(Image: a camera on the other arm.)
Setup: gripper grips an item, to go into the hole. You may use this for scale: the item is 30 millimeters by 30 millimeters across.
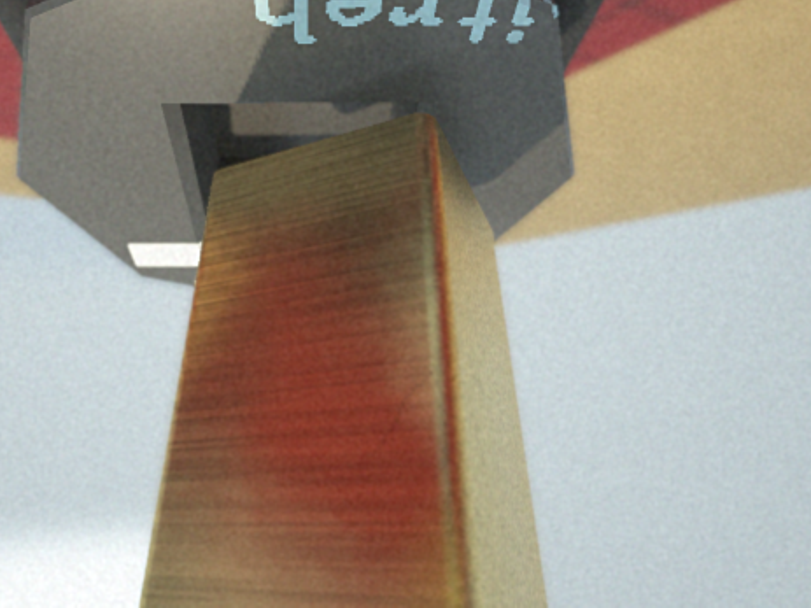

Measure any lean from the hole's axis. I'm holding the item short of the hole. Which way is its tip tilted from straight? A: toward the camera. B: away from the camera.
A
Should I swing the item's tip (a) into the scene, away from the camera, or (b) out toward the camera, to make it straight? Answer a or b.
a
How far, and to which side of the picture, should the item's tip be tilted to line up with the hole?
3° to the left
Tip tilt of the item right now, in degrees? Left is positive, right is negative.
-3°
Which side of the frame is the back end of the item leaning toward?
Left
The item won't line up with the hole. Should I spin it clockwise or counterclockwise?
Spin it 27° clockwise.
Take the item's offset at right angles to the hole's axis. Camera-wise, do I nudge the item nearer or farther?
farther
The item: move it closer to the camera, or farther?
Farther
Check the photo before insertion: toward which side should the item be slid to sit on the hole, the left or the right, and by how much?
The left, 8 mm
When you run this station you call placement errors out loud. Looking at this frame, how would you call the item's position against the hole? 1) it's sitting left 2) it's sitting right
2
